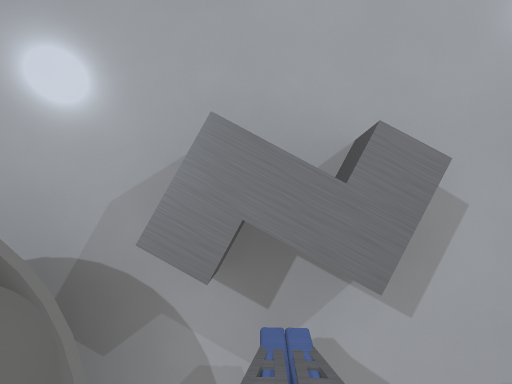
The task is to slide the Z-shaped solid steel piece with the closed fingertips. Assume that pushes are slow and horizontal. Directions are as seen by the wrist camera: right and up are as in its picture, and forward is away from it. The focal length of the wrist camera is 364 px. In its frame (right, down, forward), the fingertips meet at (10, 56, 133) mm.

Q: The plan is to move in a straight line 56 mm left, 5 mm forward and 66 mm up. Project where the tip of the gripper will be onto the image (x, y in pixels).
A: (134, 165)

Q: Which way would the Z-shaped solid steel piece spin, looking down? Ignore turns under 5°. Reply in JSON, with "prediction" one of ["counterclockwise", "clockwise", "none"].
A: {"prediction": "clockwise"}

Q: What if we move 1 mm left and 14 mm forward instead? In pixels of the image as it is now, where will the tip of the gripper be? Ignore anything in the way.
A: (279, 330)
